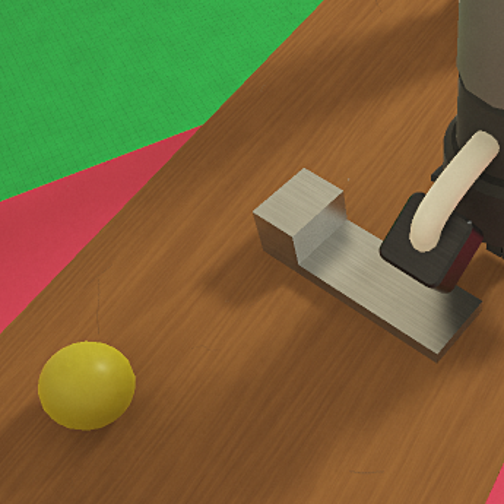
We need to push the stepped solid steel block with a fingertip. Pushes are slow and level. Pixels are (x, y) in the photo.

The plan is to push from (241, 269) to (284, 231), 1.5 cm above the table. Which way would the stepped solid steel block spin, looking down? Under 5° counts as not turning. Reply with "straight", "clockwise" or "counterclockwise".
clockwise
